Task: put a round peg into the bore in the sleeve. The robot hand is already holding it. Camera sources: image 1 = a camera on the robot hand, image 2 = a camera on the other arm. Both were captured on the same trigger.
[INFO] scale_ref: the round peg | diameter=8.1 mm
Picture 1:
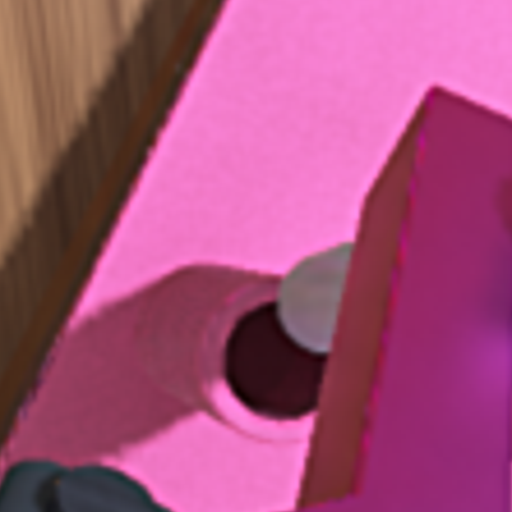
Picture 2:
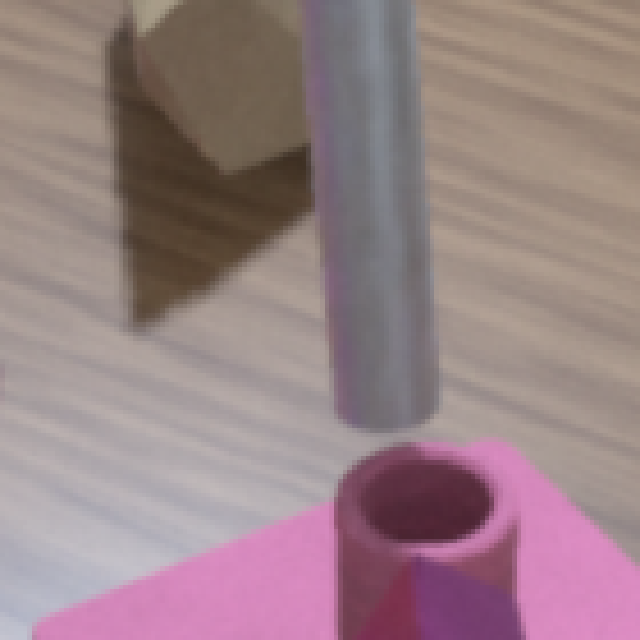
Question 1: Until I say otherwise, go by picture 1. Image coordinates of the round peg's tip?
(327, 301)

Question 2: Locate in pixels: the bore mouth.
(284, 360)

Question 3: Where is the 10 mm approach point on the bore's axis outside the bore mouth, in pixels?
(306, 368)

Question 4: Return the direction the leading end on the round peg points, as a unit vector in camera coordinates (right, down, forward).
[-0.31, 0.19, 0.93]

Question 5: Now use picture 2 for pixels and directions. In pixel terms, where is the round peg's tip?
(387, 402)

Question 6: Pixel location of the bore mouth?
(426, 496)

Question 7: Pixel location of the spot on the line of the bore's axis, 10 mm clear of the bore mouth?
(426, 391)

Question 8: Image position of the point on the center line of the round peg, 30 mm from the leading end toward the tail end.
(359, 41)

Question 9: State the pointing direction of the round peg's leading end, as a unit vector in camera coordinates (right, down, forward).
[0.11, 0.87, 0.49]

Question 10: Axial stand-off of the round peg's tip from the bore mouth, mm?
5 mm

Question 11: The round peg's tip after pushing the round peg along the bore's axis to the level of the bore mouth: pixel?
(388, 454)

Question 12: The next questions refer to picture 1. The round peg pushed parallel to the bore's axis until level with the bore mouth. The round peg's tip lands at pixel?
(316, 299)

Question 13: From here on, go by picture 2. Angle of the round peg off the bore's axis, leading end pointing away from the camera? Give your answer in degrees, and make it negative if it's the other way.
-5.8

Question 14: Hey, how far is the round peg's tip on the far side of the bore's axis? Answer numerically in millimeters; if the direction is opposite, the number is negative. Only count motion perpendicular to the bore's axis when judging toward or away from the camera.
5

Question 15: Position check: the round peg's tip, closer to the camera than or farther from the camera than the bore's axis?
farther

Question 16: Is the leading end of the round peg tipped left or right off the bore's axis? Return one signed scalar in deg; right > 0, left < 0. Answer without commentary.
3.5

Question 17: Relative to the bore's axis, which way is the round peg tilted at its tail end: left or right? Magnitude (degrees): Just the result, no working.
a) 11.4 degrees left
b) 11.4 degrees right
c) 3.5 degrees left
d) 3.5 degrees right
c

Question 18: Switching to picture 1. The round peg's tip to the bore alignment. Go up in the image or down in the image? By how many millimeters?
down, 5 mm
